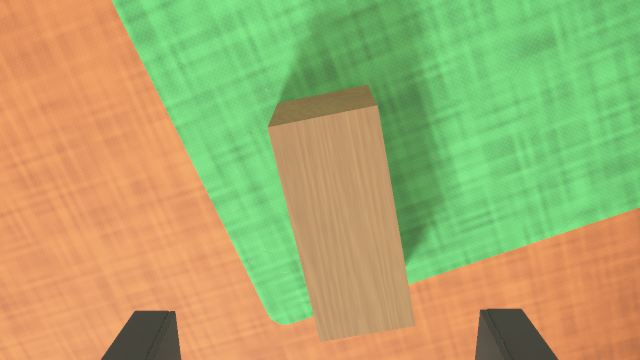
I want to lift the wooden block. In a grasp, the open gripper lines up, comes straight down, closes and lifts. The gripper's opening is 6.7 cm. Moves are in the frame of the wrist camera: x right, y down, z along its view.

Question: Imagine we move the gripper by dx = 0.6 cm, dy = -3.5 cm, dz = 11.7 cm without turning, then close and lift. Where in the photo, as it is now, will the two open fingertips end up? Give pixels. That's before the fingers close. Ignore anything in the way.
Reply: [261, 183] and [411, 181]

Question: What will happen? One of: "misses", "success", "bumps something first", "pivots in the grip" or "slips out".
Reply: success
